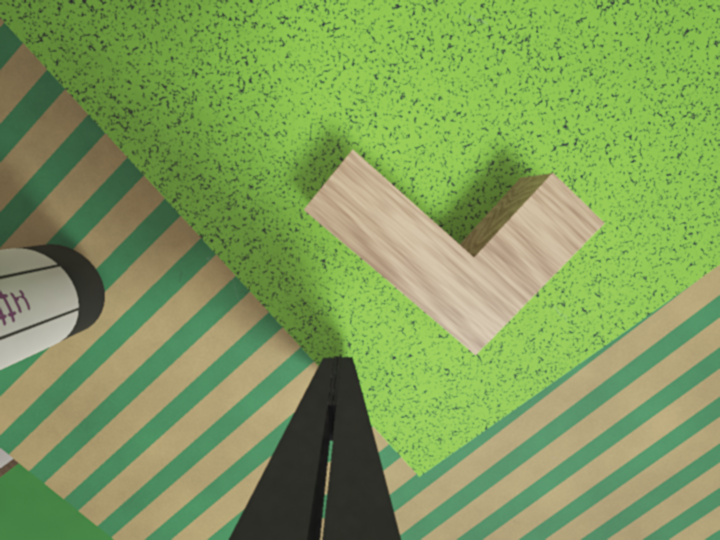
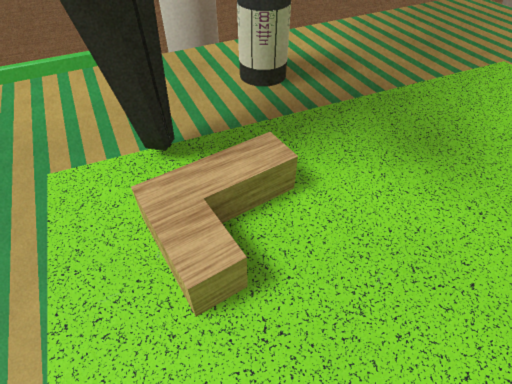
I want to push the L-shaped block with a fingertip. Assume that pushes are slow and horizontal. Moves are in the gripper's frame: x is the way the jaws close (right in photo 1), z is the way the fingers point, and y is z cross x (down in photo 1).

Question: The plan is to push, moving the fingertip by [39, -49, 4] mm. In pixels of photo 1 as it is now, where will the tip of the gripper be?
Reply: [431, 257]

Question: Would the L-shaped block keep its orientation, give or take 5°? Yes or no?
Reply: Yes

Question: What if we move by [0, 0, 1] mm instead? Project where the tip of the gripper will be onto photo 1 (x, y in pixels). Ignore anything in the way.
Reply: [338, 369]

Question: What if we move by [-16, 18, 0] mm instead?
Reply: [303, 406]

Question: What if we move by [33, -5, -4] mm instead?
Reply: [416, 363]
